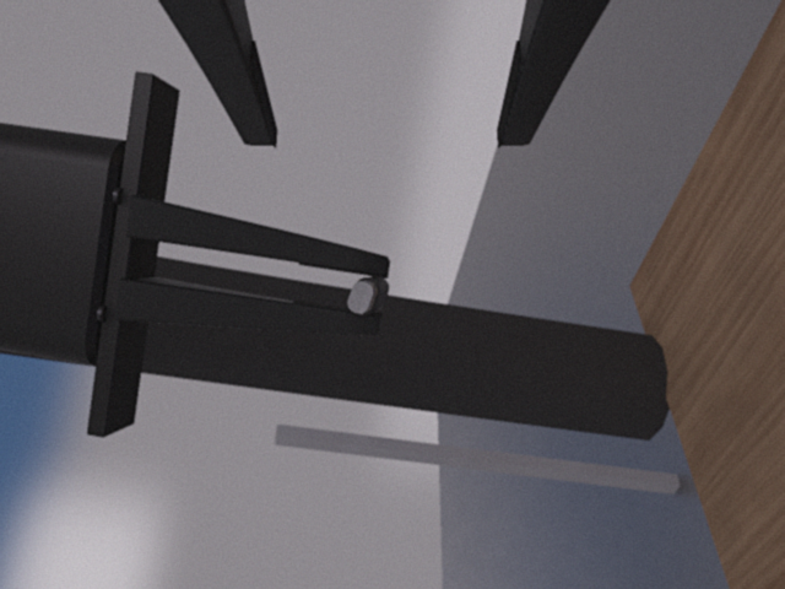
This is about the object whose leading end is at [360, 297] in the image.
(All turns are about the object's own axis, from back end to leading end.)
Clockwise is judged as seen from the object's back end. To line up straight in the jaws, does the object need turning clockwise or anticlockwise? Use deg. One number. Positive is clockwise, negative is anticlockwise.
12
